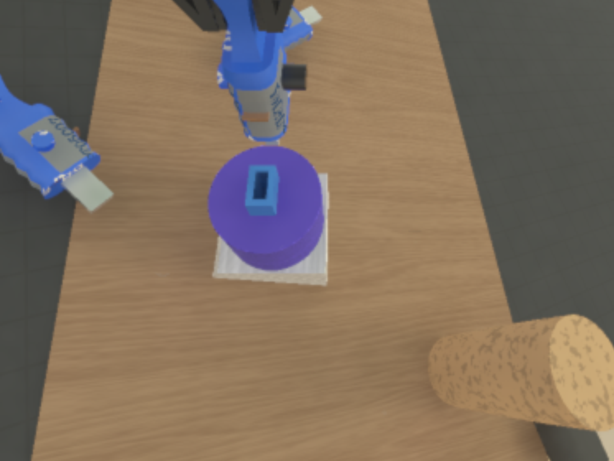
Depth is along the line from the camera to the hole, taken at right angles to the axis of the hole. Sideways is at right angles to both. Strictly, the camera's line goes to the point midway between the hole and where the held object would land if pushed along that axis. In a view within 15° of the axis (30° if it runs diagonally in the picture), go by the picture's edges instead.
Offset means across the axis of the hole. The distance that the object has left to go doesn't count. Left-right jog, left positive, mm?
12.4 mm
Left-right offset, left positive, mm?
-12.4 mm
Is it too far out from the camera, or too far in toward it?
Too far out from the camera, 10.6 mm.
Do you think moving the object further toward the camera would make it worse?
No
